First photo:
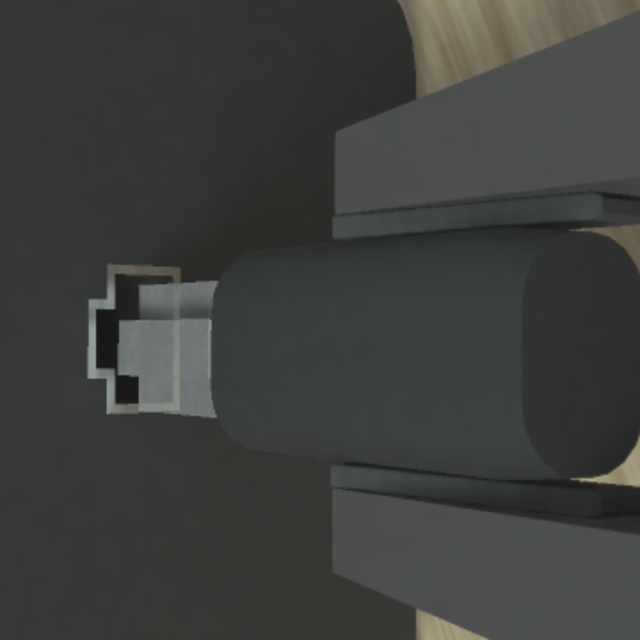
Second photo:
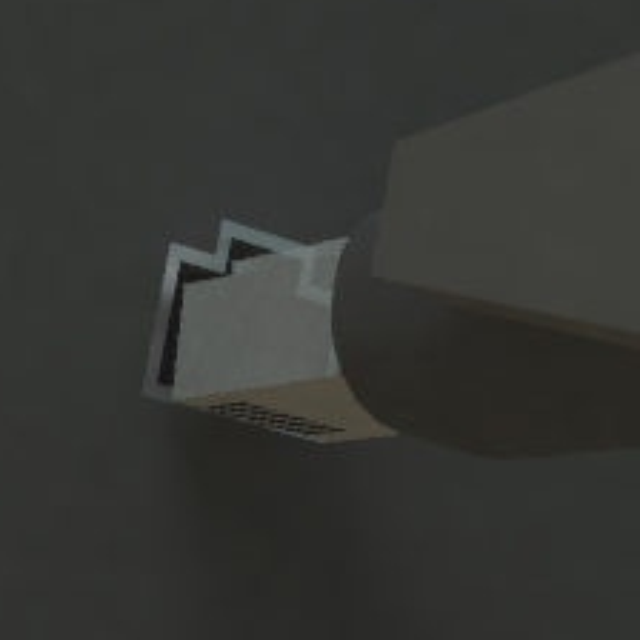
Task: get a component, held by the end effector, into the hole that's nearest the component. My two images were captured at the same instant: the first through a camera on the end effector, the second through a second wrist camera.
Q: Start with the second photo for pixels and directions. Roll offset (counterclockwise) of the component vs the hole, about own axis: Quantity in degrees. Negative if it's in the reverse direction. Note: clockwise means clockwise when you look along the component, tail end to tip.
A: -0.5

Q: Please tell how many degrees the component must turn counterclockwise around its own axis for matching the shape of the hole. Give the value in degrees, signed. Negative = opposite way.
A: 0.5

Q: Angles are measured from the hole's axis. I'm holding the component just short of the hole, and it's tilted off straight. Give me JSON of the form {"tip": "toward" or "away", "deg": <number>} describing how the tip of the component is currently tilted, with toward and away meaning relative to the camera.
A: {"tip": "toward", "deg": 1.5}

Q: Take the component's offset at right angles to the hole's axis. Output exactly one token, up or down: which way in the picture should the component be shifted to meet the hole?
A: up

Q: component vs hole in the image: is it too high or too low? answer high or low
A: low

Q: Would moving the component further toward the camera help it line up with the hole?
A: No

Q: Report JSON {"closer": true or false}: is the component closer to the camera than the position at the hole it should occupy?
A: {"closer": true}

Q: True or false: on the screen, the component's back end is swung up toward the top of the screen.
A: True

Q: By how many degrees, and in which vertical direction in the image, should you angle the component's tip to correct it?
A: 8.0° up
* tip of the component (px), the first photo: (167,348)
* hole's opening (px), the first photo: (143,339)
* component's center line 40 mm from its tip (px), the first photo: (491,353)
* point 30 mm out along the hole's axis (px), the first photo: (398,340)
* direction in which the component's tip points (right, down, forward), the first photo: [-0.42, 0.02, 0.91]
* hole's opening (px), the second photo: (249,345)
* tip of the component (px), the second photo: (254,365)
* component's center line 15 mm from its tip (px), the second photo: (444,335)
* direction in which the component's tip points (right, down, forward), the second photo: [-0.56, 0.15, 0.81]
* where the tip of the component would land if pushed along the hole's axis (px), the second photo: (233,364)
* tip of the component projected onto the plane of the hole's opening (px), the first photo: (154,348)
